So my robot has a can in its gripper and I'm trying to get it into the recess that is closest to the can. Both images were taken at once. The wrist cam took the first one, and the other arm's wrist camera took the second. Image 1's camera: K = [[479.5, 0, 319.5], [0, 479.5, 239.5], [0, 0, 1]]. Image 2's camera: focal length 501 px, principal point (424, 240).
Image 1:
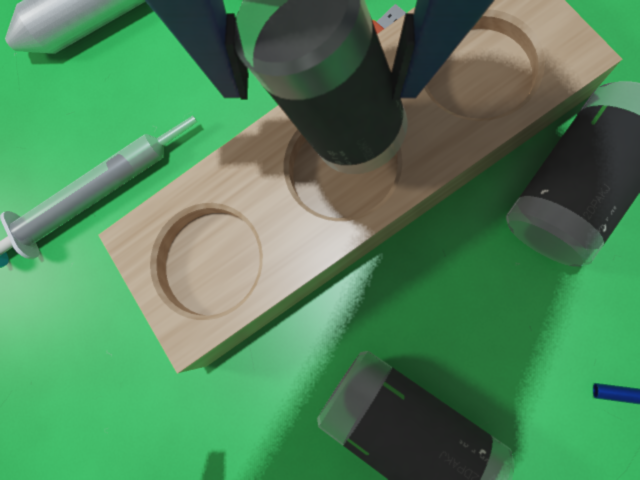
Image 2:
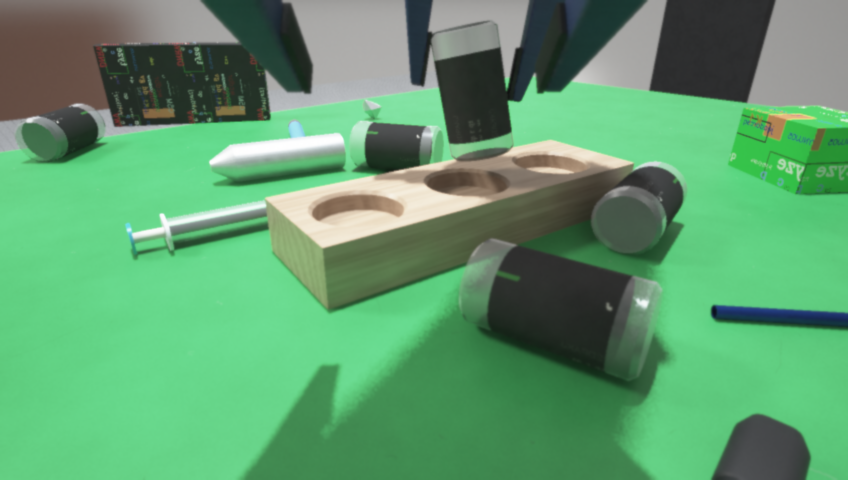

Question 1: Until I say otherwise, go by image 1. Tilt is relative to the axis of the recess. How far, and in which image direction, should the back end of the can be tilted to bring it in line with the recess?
9.8° to the right

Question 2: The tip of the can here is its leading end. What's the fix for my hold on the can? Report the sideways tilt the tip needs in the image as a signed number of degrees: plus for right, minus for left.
-9.8°

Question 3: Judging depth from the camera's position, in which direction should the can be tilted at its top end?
Toward the camera's position

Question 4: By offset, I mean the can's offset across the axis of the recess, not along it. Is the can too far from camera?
Yes

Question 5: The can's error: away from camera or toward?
Away from the camera.

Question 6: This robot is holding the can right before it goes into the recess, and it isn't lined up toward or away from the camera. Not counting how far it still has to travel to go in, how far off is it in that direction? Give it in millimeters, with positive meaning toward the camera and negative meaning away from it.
-4.2 mm

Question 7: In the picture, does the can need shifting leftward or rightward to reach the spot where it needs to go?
It needs shifting leftward.

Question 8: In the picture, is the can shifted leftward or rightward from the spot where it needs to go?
It's shifted rightward.
